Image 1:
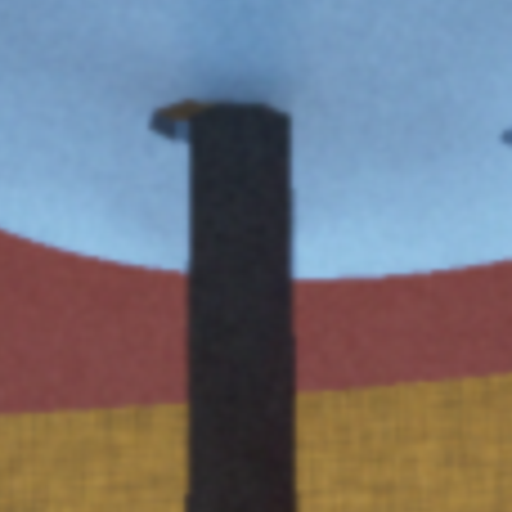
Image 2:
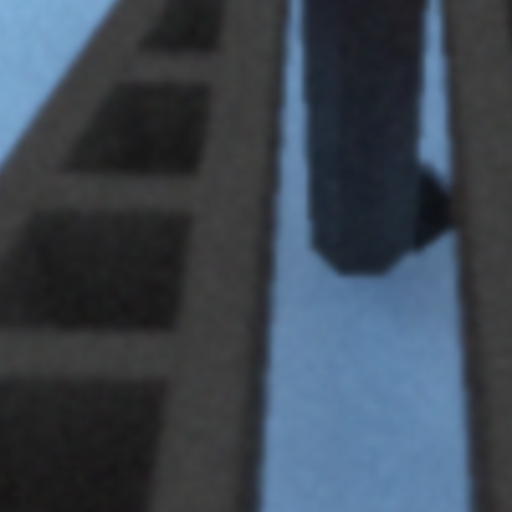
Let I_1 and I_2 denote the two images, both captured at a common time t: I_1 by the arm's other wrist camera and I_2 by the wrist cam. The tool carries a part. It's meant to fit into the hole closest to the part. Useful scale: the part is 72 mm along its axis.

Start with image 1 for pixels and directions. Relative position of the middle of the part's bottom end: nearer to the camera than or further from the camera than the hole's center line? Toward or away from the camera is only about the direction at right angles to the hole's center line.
nearer

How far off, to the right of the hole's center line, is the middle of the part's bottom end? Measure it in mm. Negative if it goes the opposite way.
3

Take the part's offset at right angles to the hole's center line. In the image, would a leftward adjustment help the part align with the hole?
Yes

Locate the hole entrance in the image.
(202, 122)

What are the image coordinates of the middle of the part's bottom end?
(240, 125)

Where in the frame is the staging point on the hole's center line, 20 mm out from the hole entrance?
(202, 334)

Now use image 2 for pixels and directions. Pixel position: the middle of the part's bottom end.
(362, 229)

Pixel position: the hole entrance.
(401, 204)

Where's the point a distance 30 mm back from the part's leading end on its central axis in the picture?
(363, 49)

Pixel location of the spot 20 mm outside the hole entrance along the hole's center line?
(404, 86)

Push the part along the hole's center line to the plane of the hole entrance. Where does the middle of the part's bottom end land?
(362, 238)

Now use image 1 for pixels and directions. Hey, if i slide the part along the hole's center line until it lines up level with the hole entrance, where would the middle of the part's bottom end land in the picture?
(240, 106)
